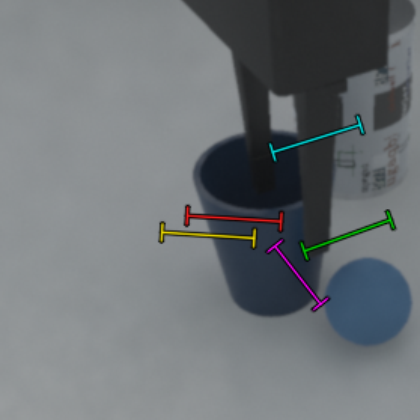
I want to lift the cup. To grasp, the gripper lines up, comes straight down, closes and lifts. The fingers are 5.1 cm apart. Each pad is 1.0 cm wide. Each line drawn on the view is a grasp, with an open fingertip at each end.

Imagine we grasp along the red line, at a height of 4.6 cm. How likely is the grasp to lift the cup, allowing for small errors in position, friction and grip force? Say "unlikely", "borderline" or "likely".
likely
